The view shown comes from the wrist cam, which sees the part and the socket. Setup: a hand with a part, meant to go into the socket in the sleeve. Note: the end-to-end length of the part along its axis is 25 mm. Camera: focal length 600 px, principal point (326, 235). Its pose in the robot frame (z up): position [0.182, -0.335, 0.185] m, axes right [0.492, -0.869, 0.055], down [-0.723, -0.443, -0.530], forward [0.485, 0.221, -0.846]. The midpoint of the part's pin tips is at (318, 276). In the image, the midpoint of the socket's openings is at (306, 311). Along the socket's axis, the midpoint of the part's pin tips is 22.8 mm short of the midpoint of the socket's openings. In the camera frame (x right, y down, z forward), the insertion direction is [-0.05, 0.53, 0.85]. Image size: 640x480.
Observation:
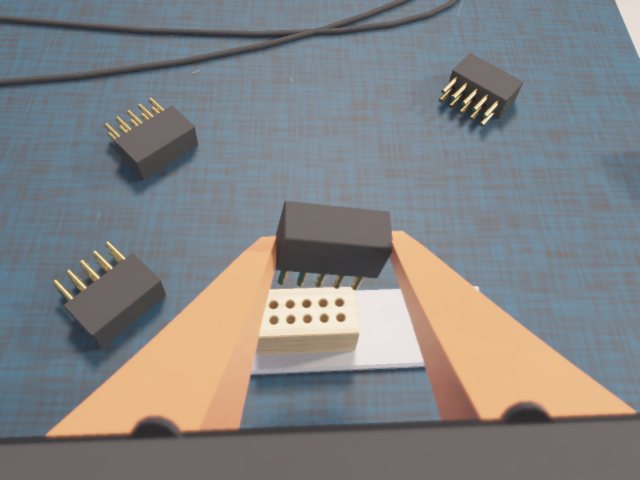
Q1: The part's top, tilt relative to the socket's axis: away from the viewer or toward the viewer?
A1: away
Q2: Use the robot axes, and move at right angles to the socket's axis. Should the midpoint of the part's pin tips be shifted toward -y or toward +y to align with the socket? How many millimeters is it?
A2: +y, 2.2 mm
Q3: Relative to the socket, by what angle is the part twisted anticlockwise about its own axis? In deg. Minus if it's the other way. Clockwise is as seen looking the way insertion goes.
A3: -2.0
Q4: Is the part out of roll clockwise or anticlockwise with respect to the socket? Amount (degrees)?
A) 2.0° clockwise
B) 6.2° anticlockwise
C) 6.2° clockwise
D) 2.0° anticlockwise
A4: A
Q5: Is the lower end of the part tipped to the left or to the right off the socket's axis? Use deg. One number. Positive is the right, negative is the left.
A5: -9.2
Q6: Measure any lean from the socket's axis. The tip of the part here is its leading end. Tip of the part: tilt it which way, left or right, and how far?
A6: 9.2° to the right
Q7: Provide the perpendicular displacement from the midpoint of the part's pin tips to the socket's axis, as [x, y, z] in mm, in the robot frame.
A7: [-1.0, 2.2, 0.0]
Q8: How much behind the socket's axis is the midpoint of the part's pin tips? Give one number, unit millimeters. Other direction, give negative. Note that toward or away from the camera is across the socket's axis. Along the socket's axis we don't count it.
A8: -0.1
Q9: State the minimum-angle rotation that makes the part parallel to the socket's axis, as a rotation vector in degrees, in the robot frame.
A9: [-7, -7, 0]
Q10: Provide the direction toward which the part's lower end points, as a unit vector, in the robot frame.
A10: [-0.12, 0.12, -0.99]
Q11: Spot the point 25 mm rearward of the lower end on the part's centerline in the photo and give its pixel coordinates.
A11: (339, 224)
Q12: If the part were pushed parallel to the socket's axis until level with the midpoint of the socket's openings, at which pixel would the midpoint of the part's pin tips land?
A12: (314, 311)
